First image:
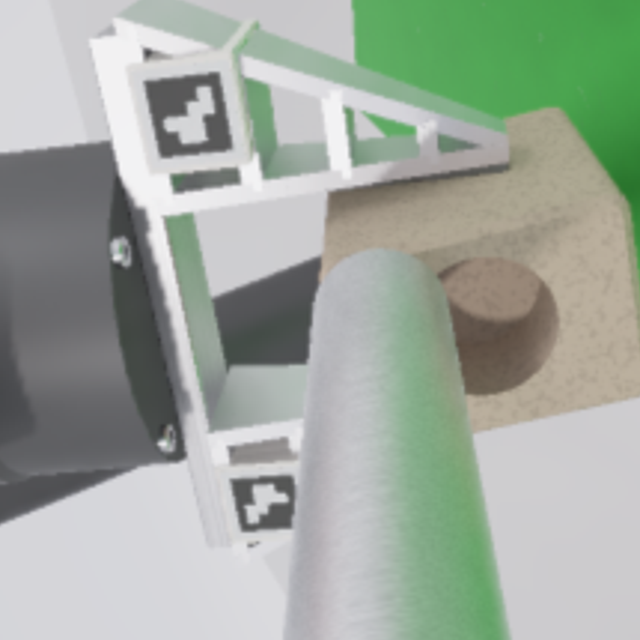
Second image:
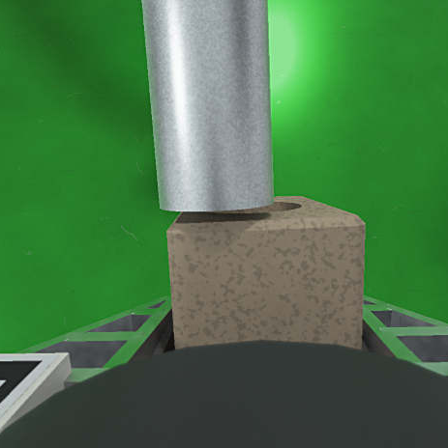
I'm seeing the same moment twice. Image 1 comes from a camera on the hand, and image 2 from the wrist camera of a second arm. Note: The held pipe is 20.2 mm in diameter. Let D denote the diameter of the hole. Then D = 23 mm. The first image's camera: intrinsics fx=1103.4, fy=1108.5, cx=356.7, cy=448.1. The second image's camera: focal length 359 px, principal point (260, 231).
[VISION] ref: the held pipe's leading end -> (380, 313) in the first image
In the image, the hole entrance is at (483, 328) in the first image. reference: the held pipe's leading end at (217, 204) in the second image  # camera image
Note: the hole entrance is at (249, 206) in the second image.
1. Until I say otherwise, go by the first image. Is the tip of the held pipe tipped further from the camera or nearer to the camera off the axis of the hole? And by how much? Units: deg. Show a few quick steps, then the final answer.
Tip at (380, 313)
50 mm back along its center line: (388, 486)
If it were straight, that would be at (388, 491)
The difference has a component of 4.8 px nearer to the camera
At about 7.77 px/mm, that's 4.8 / 7.77 = 0.6 mm
Its back end leans asin(0.6 / 50) = 1° that way, so its tip points further from the camera
Answer: 1 degree further

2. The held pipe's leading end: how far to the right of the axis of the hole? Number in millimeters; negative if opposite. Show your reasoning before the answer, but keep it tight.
Tip at (380, 313), hole at (483, 328)
Gap along the axis ≈ 2.2 mm
Pushed straight in, it lands at (380, 308)
Its miss has a component of 99.1 px to the left
Scale that way ≈ 6.59 px/mm
Offset = 99.1 / 6.59 = 15.0 mm
Answer: -15.0

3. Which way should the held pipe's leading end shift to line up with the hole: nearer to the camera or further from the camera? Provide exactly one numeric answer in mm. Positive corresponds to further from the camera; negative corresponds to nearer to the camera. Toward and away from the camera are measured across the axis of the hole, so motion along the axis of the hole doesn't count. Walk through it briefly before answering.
The first image: tip at (380, 313), hole at (483, 328)
The second image: tip at (217, 204), hole at (249, 206)
Let g be the gap along the axis, d the offset away from the first image's camera, and s the offset to the right in the first image
s ≈ -15.0 mm
In the first image it looks -6.0 mm out along the axis: 0.41 g + 0.91 d + 0.1 s = -6.0
In the second image it looks 0.5 mm out along the axis: 0.99 g + 0.11 s = 0.5
Solving: g = 2.2 mm, d = -5.9 mm
Answer: 5.9

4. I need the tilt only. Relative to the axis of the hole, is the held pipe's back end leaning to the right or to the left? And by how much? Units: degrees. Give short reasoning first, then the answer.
Tip at (380, 313)
50 mm back along its center line: (388, 486)
If it were straight, that would be at (388, 491)
The difference has a component of 0.9 px to the right
At about 9.06 px/mm, that's 0.9 / 9.06 = 0.1 mm
Its back end leans asin(0.1 / 50) = 0° that way
Answer: 0 degrees

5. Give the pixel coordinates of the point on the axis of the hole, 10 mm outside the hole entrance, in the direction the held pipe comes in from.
(490, 356)

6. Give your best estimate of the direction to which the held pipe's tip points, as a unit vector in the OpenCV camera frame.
[0.00, -0.48, 0.87]

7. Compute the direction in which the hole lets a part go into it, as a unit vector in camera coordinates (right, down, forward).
[0.00, -0.50, 0.87]

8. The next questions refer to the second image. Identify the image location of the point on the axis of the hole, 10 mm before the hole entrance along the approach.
(248, 160)

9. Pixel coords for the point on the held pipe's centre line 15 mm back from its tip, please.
(212, 117)

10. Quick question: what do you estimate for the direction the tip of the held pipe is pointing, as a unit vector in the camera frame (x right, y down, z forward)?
[0.04, 0.98, 0.18]

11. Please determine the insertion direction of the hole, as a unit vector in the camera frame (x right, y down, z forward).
[0.02, 0.98, 0.18]

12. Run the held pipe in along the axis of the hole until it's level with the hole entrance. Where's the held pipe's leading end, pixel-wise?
(218, 216)

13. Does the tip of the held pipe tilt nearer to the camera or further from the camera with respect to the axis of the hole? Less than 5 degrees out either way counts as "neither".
neither
